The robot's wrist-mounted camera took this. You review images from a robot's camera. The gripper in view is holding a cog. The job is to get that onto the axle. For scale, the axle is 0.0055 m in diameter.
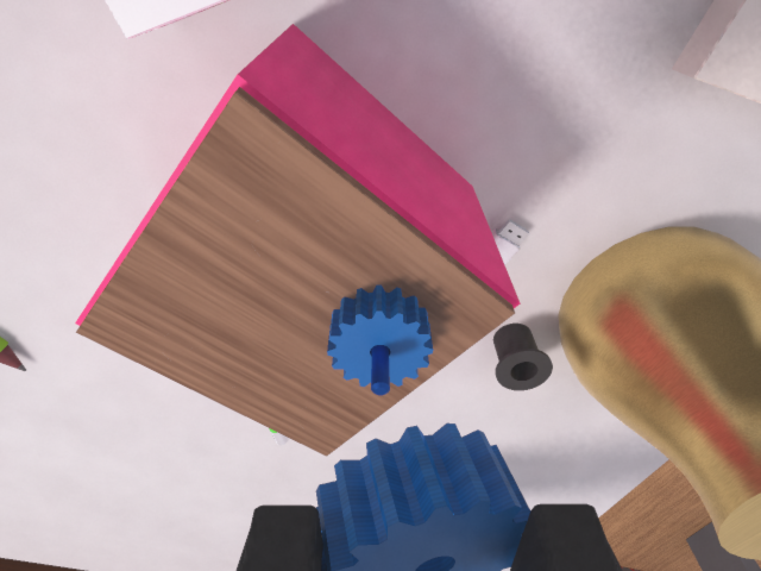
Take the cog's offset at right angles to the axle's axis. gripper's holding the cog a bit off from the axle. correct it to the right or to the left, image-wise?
to the left
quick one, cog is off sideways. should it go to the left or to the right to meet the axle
to the left
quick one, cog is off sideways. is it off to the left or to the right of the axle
to the right
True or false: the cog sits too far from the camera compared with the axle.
False
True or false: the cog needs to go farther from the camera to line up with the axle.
True
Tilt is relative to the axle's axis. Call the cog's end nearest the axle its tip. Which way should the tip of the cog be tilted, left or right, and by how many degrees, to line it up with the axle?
Right, 13 degrees
